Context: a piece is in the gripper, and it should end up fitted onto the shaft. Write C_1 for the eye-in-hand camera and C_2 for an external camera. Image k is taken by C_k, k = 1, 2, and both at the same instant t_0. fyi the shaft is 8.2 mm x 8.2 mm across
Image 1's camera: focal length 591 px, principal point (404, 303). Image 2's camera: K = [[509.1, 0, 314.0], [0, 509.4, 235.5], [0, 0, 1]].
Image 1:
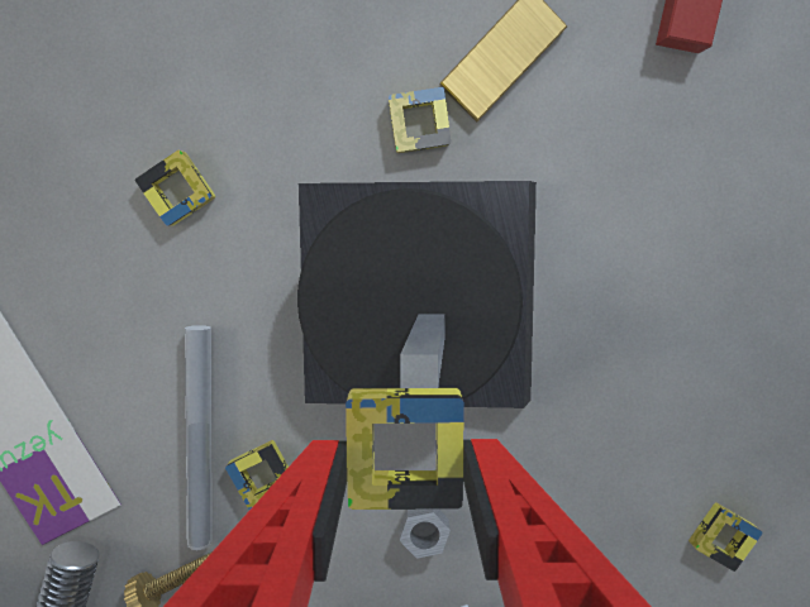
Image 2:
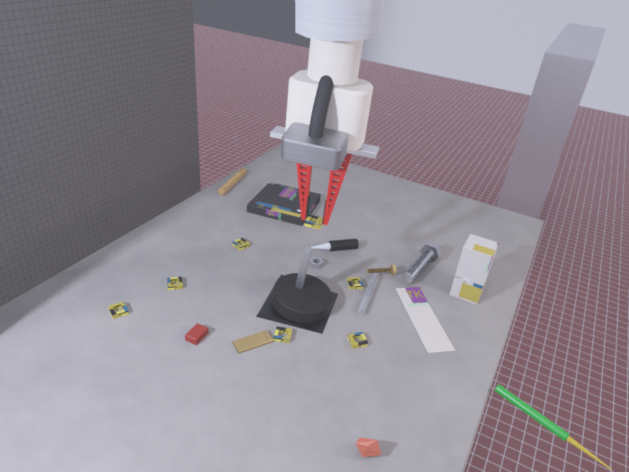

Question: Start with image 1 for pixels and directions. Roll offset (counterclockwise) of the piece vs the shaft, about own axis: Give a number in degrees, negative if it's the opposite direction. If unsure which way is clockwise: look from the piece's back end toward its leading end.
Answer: 0
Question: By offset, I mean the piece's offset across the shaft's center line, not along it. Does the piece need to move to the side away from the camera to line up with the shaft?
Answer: No
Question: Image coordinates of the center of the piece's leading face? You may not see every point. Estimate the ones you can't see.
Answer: (405, 441)
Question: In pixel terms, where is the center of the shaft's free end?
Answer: (419, 372)
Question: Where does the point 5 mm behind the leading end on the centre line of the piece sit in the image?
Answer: (405, 452)
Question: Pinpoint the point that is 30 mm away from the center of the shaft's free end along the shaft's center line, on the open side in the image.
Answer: (406, 417)
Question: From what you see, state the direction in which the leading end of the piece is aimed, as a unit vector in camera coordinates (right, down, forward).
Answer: [0.00, -0.14, 0.99]
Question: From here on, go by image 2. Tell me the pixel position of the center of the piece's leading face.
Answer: (314, 224)
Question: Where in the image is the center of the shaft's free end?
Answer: (307, 249)
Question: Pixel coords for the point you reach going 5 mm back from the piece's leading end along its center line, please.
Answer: (314, 220)
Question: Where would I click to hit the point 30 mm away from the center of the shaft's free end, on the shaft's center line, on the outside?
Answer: (312, 227)
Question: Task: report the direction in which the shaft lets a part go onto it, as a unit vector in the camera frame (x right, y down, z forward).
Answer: [-0.19, 0.81, 0.56]
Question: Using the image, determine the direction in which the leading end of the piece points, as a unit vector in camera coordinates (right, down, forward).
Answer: [-0.10, 0.84, 0.54]
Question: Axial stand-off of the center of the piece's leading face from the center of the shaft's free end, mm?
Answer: 33.0 mm
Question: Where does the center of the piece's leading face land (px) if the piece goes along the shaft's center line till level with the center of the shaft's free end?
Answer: (308, 247)
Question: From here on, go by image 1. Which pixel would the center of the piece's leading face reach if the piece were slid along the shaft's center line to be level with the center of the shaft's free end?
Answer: (418, 386)
